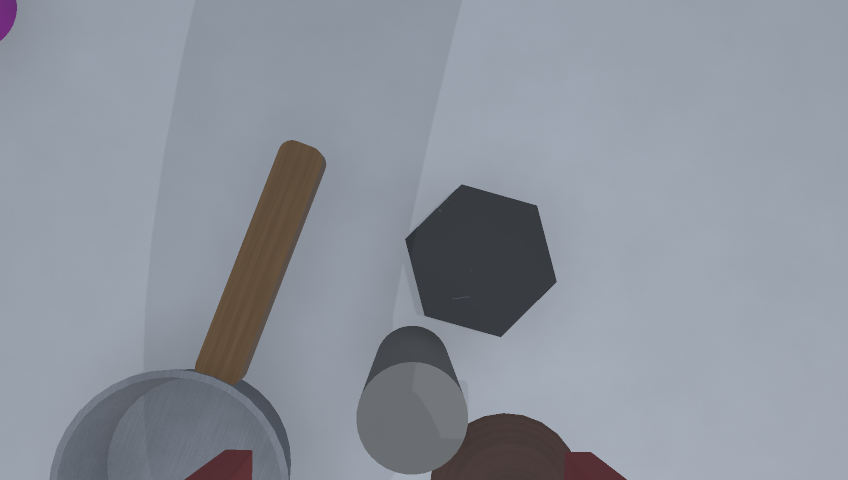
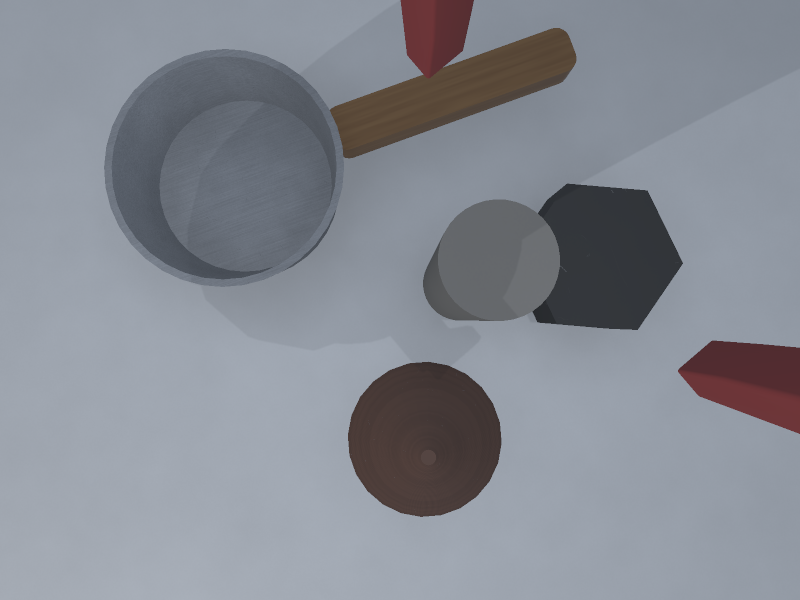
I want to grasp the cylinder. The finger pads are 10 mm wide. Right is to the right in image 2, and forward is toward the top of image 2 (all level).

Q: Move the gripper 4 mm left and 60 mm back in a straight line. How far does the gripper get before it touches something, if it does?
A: All the way
